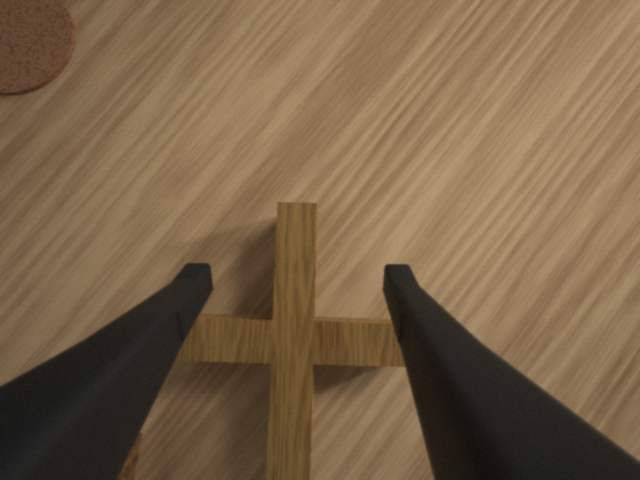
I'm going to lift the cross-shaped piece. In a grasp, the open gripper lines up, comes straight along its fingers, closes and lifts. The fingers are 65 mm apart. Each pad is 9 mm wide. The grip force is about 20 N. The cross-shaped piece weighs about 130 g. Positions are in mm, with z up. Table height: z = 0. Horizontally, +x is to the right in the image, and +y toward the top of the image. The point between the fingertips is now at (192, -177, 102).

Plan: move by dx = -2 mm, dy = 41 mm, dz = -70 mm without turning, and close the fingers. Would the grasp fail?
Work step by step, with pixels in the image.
Open fingertips: (248, 211) and (359, 211)
Their height above the table: 33 mm
Way in: clear.
The fingers overlap it by 4 mm from their tips.
Width at the pads: 23 mm
Once gripped, the pads press on it about 5° from head-on.
Weight: about 130 g
Center of mass: (295, 338)
The pads can hold that.
Answer: No

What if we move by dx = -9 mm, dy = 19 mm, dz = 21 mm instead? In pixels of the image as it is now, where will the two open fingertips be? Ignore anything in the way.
(168, 217) and (364, 218)

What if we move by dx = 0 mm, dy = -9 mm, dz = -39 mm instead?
(236, 297) and (370, 298)
